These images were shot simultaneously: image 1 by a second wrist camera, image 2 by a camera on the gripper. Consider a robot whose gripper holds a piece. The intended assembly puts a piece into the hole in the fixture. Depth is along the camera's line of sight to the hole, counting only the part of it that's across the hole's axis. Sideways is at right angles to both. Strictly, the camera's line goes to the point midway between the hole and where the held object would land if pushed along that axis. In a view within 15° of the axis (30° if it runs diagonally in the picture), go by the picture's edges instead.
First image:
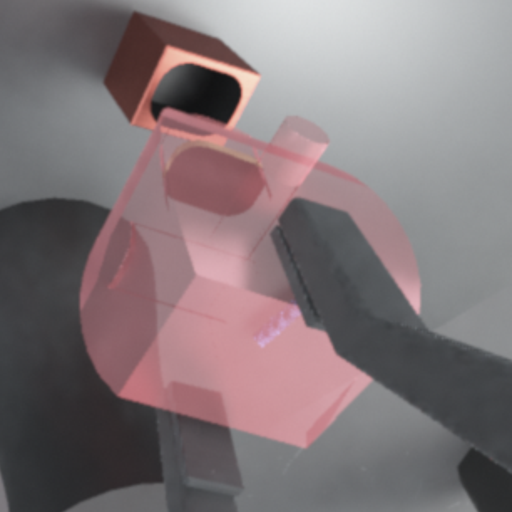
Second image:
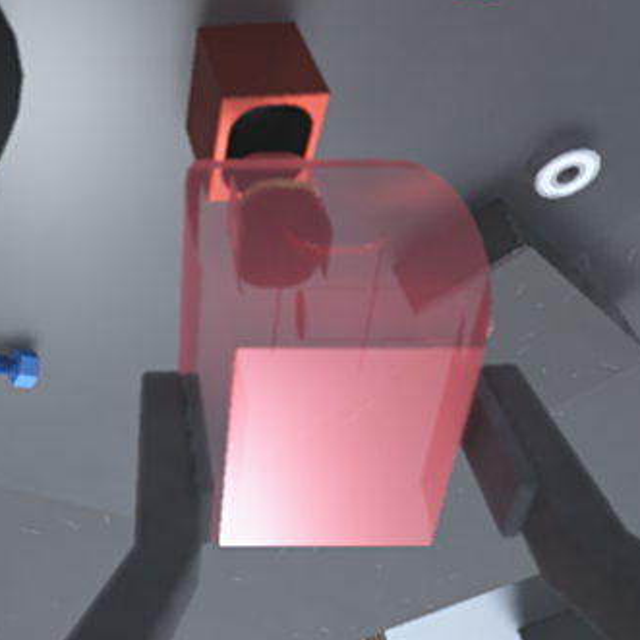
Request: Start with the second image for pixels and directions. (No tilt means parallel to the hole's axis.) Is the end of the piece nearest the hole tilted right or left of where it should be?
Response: right

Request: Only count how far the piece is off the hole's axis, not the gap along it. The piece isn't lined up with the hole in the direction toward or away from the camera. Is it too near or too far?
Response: Too near

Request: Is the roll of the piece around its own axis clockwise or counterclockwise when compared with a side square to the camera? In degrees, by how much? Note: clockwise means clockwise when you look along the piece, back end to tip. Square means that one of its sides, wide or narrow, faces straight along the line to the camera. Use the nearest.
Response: clockwise, 18.4°

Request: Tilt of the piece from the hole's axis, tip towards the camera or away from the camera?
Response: away

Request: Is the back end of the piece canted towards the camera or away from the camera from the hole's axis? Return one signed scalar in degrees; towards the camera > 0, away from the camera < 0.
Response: 15.7
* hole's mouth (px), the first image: (196, 100)
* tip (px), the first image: (206, 147)
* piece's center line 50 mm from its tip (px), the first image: (242, 306)
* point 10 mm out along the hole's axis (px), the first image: (213, 119)
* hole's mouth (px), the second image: (266, 150)
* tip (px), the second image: (267, 200)
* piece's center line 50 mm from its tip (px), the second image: (319, 381)
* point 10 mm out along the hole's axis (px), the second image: (279, 184)
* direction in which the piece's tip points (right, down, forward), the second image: [0.02, -0.54, 0.84]
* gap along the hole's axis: 16.8 mm
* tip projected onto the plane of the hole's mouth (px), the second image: (246, 141)
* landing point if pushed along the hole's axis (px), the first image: (179, 114)
